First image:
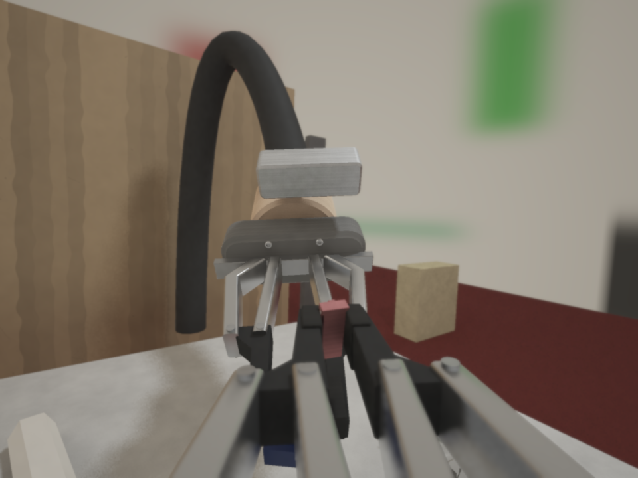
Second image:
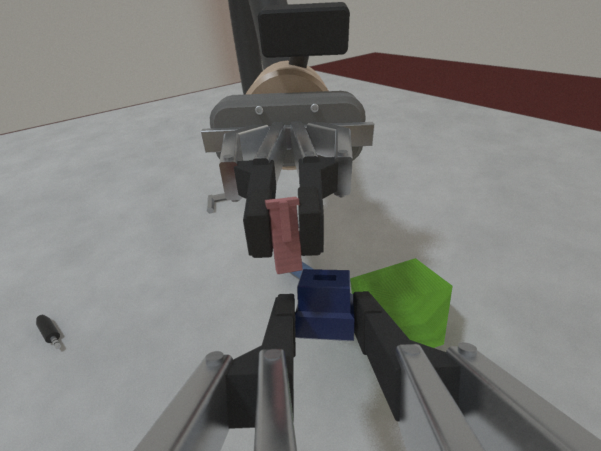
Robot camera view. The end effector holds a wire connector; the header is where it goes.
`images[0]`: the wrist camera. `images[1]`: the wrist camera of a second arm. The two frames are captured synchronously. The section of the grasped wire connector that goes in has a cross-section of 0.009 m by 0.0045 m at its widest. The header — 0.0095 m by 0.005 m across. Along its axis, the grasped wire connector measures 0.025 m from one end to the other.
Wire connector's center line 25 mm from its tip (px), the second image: [281, 200]
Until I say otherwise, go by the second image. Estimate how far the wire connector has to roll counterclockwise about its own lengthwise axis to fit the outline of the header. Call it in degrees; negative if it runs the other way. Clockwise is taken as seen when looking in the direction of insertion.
-20.7
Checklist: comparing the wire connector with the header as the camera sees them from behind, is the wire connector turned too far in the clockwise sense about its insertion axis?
No
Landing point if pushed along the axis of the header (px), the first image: [328, 373]
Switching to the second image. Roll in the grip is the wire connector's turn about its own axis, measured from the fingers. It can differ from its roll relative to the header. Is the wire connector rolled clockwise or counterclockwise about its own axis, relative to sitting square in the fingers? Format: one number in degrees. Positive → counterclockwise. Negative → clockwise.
11.8
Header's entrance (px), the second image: [324, 277]
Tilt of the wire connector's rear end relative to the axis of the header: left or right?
Left
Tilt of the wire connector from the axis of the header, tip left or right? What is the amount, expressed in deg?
Right, 2.4°
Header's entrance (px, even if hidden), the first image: [296, 406]
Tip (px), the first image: [329, 354]
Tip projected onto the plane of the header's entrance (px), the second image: [290, 297]
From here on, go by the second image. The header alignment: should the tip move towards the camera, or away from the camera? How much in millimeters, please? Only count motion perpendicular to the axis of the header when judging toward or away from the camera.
Away, 15.4 mm
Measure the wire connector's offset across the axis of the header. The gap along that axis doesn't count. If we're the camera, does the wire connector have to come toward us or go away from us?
away from us
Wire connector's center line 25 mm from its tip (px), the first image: [334, 305]
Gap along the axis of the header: 11.0 mm
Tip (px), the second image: [289, 270]
